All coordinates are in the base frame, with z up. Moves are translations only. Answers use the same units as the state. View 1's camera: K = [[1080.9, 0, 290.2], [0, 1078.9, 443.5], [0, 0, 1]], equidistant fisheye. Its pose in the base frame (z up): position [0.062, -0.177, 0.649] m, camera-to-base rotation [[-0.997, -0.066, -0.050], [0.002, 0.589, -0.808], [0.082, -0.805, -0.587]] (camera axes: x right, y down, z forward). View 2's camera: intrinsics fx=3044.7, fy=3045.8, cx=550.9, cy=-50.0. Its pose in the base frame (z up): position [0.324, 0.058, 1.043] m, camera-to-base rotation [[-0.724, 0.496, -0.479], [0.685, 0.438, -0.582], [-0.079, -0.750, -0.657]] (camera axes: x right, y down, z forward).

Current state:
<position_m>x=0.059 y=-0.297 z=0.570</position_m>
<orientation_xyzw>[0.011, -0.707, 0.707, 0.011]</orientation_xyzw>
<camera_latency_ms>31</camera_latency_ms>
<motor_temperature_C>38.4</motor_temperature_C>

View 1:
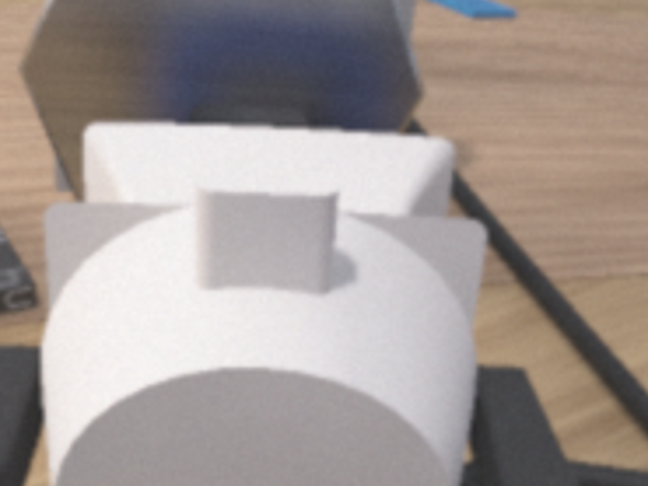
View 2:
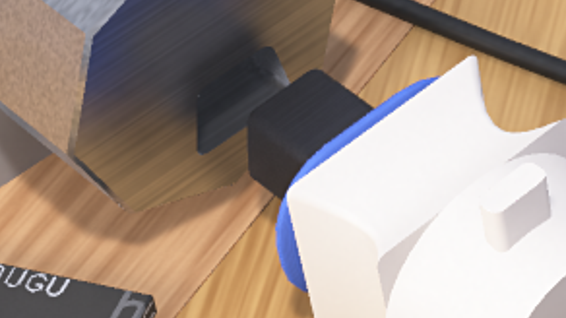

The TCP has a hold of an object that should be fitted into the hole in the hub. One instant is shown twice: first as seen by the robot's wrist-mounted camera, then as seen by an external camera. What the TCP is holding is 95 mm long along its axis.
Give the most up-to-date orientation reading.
[0.011, -0.707, 0.707, 0.011]
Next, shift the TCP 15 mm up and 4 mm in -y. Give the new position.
x=0.059 y=-0.301 z=0.585
